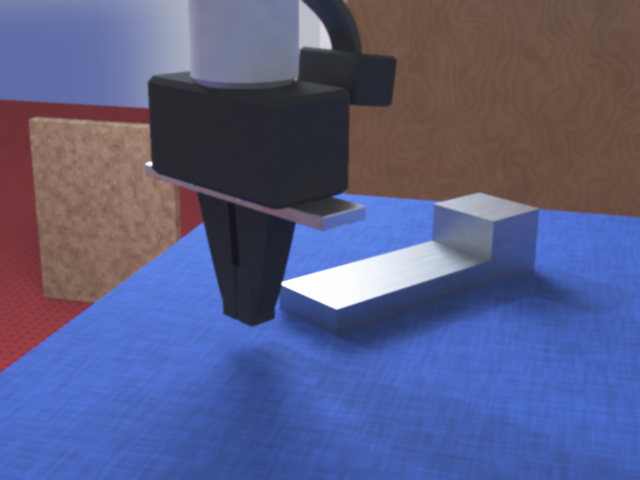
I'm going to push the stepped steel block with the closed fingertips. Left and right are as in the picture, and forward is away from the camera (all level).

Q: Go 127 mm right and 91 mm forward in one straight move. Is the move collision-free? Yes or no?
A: No
